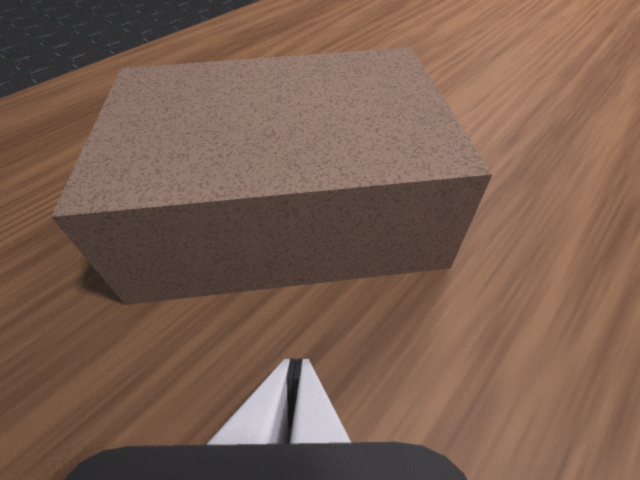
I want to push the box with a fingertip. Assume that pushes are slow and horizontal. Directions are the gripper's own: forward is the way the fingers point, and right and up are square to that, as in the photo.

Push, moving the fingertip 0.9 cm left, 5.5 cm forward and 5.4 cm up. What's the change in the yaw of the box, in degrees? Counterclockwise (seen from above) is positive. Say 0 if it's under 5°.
0

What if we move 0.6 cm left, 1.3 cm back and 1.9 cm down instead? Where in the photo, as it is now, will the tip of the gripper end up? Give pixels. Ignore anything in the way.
(277, 455)
